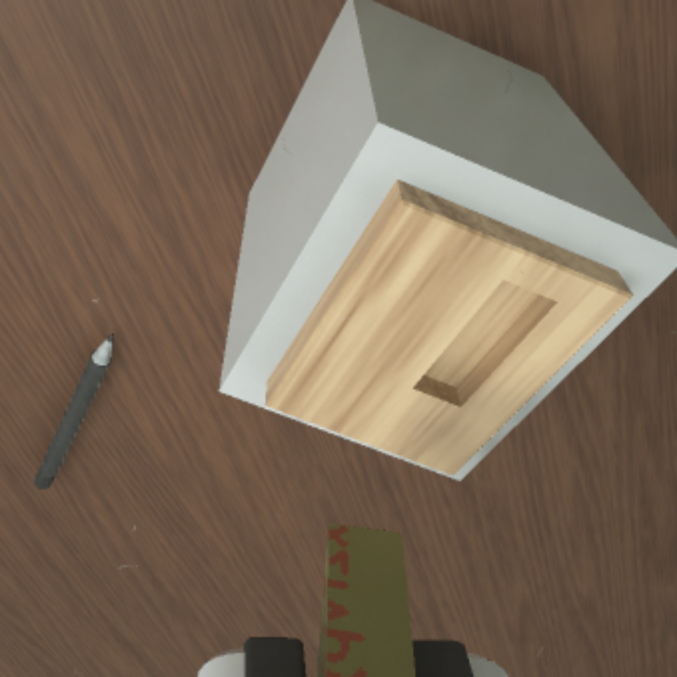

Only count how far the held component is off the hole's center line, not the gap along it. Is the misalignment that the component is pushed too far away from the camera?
Yes

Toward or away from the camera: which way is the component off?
Away from the camera

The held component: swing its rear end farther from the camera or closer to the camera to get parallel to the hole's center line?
Farther

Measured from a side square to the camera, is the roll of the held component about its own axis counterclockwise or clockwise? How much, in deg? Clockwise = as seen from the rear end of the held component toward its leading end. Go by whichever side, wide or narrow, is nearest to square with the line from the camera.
Clockwise, 5 degrees

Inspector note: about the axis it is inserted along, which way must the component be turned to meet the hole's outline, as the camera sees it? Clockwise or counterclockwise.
clockwise

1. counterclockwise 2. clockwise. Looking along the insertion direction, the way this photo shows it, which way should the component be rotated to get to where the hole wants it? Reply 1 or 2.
2
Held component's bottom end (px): [357, 597]
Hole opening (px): [480, 347]
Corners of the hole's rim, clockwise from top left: [503, 279], [557, 301], [461, 407], [412, 388]
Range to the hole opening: 13.4 cm
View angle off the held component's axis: 53 degrees
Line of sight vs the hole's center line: 45 degrees
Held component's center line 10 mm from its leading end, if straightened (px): [361, 671]
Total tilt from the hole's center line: 9 degrees
